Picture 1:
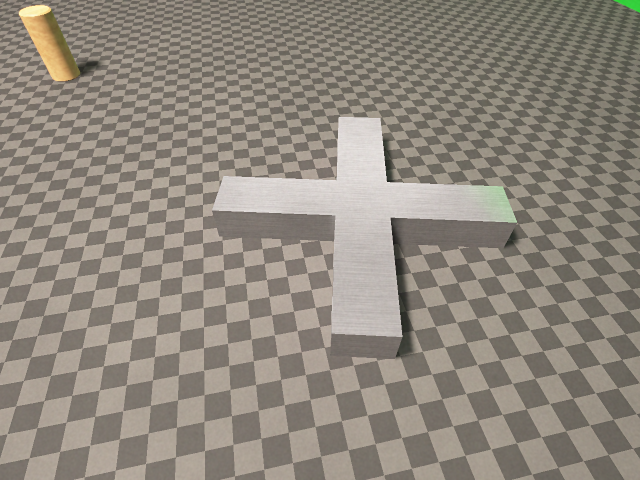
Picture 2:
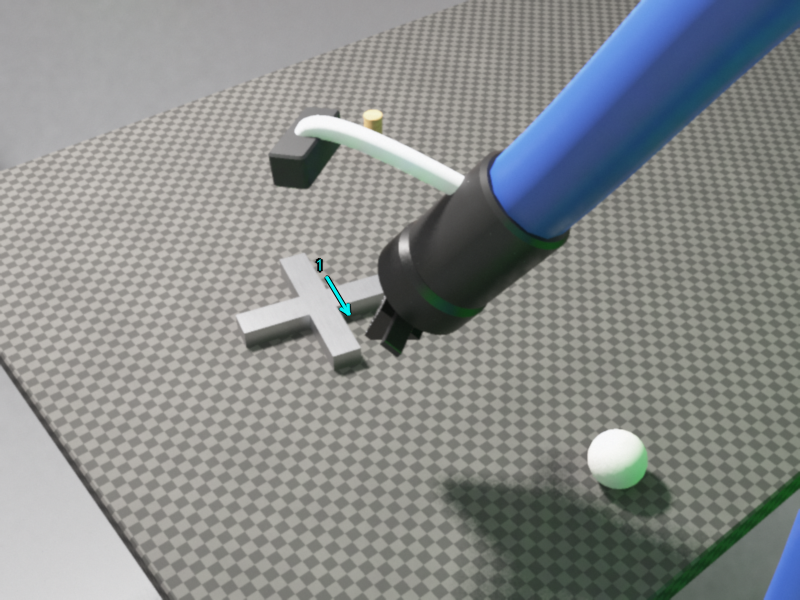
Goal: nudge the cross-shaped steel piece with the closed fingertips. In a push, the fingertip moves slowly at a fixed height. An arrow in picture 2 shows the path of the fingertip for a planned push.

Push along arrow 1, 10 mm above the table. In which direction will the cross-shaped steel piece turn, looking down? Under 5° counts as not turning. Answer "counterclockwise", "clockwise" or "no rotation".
clockwise

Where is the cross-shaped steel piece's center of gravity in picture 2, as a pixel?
[318, 308]
